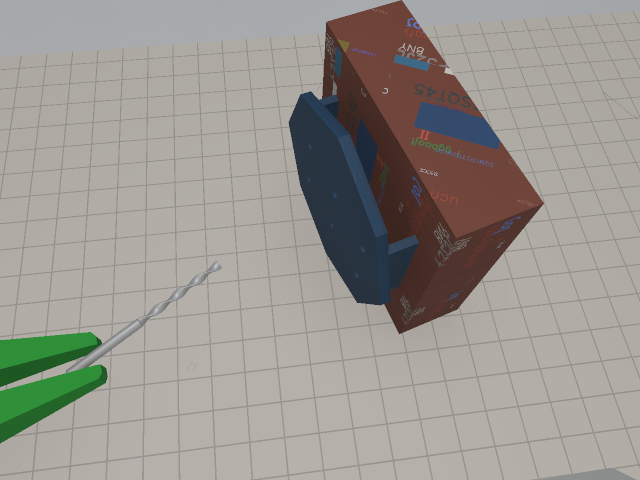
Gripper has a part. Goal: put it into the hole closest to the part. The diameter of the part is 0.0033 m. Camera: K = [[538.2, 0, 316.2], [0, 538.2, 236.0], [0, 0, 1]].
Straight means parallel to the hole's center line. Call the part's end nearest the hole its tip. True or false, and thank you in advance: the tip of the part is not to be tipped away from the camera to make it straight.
True
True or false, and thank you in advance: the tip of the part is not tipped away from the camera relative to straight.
False
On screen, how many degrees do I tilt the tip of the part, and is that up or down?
16.0°, down
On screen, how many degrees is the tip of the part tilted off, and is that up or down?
16.0°, up
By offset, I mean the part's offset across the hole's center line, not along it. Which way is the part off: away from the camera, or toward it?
toward
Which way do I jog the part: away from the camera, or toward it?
away
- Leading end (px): [219, 264]
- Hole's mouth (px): [331, 224]
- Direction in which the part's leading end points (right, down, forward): [0.75, -0.58, 0.32]
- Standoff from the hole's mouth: 44 mm
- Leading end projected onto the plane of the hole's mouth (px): [332, 222]
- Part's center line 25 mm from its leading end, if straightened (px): [150, 289]
